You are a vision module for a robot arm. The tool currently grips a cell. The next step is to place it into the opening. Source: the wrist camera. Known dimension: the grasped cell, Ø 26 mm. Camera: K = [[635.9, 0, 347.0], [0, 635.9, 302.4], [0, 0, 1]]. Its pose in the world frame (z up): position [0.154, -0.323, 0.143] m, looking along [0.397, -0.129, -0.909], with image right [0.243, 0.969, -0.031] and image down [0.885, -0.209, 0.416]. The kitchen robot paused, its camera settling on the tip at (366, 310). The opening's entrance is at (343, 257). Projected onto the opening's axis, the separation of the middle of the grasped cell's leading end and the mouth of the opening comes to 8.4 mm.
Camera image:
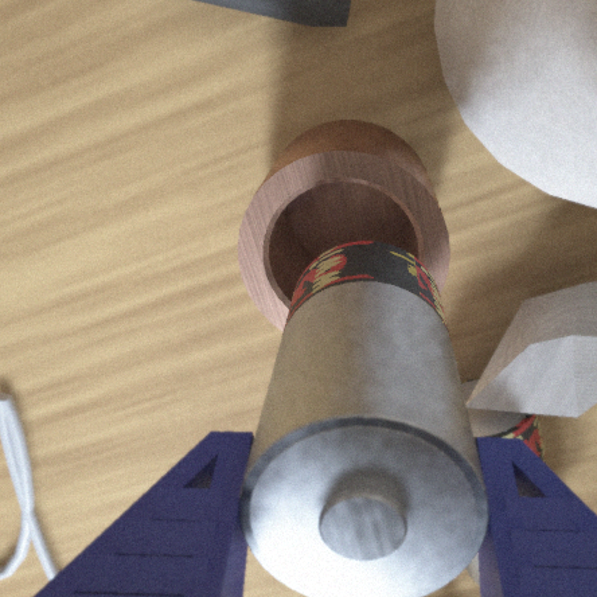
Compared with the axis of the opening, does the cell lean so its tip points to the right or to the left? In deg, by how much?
0°

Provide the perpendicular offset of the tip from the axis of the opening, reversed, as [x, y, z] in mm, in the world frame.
[-7.5, -2.6, 0.0]

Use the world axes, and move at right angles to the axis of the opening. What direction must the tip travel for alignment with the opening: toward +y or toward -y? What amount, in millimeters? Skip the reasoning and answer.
3 mm -y

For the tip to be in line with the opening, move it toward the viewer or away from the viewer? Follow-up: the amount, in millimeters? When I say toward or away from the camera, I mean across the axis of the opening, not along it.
6 mm toward

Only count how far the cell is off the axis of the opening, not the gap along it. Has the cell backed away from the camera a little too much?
Yes

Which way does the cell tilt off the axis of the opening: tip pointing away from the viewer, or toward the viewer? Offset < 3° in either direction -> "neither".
neither

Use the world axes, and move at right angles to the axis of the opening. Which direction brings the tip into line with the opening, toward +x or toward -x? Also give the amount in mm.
8 mm -x

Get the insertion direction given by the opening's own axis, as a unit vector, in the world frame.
[0.00, 0.00, -1.00]

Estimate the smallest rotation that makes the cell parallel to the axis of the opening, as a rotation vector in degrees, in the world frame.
[0, 0, 0]

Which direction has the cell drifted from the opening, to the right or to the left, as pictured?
It has drifted to the right.

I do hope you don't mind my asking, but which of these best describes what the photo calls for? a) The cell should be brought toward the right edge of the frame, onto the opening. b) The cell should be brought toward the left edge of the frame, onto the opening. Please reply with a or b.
b

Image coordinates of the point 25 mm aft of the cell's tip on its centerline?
(365, 388)

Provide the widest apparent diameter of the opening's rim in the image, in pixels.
151

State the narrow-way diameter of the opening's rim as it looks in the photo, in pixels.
141

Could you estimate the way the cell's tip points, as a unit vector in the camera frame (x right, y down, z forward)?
[0.03, -0.42, 0.91]

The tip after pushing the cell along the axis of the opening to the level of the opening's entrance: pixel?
(366, 291)

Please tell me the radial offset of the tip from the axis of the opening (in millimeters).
8
